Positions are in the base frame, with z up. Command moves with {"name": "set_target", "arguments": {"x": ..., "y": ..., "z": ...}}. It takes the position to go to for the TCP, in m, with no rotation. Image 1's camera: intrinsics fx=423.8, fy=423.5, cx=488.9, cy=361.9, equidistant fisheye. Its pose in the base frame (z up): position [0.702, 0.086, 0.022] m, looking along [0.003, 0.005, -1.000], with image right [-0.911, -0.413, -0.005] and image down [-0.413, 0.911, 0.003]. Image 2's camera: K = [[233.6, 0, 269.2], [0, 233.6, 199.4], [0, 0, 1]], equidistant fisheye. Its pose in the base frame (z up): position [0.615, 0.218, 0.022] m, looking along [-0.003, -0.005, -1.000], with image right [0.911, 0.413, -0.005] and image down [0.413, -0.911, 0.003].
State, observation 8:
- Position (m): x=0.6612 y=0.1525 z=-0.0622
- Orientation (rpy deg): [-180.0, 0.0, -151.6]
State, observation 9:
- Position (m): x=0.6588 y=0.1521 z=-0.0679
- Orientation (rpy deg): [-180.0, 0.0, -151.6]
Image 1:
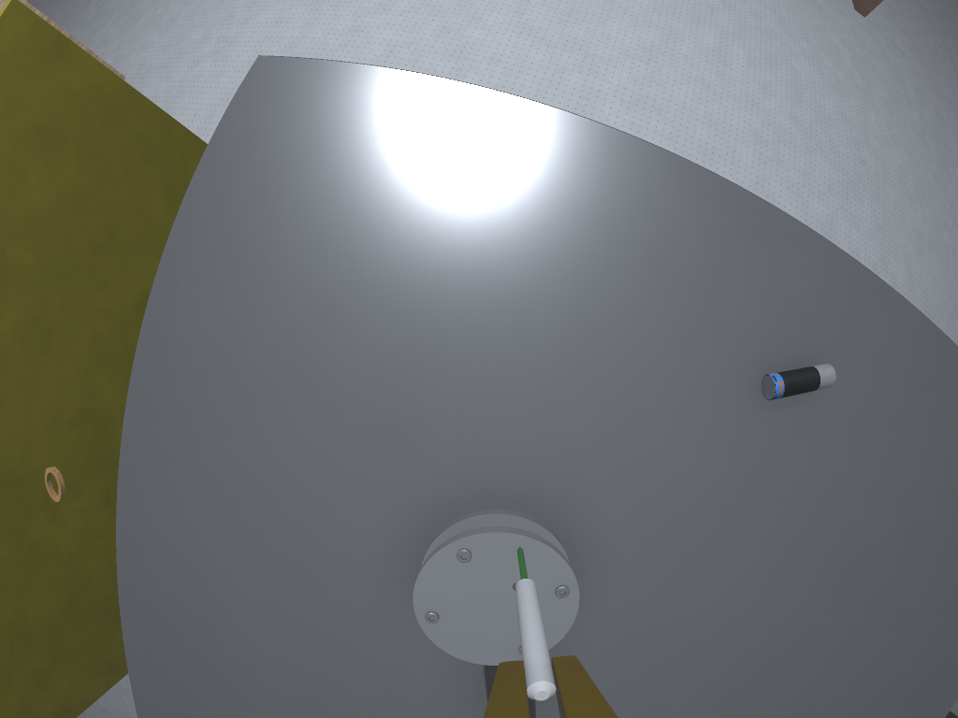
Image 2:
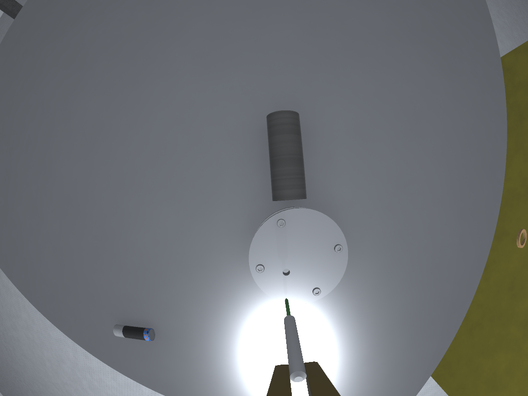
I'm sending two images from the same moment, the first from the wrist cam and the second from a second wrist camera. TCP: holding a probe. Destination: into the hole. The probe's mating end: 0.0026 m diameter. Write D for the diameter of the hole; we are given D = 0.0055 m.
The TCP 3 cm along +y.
{"name": "set_target", "arguments": {"x": 0.6588, "y": 0.1821, "z": -0.0679}}
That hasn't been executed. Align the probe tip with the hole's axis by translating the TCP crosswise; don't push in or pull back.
{"name": "set_target", "arguments": {"x": 0.6498, "y": 0.1715, "z": -0.0679}}
